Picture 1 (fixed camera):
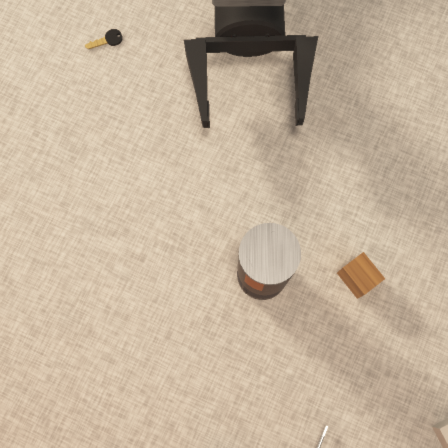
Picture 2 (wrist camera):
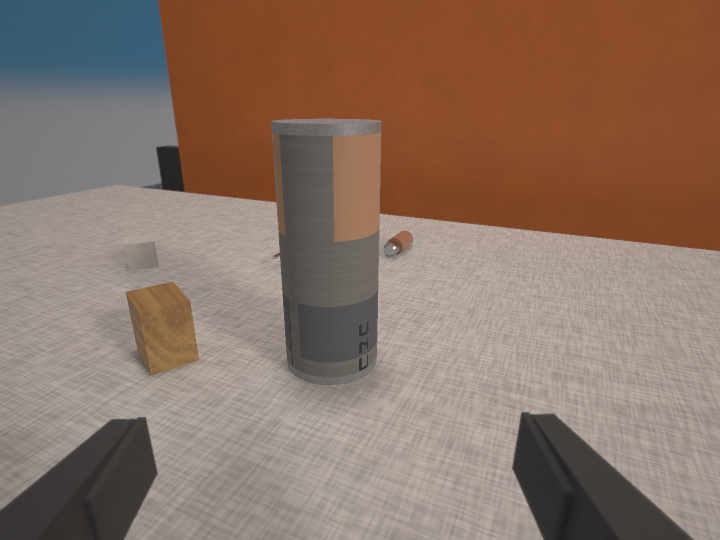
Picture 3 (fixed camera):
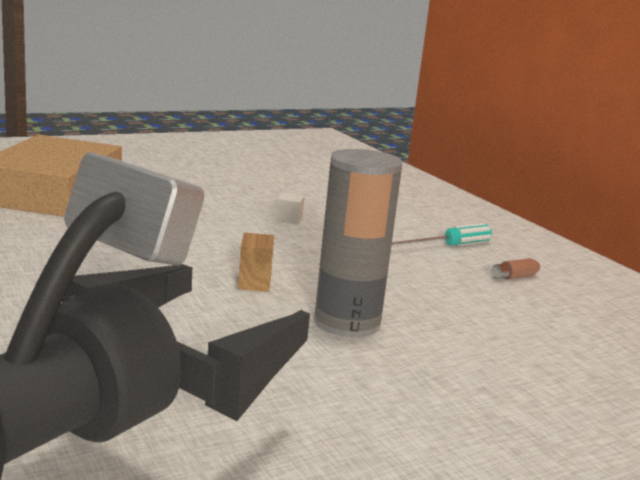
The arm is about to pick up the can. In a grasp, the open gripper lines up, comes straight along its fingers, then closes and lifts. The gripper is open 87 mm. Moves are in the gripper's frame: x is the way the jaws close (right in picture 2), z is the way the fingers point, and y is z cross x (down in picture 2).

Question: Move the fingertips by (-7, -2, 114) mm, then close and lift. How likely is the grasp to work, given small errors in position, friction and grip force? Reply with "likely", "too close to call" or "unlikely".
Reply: unlikely
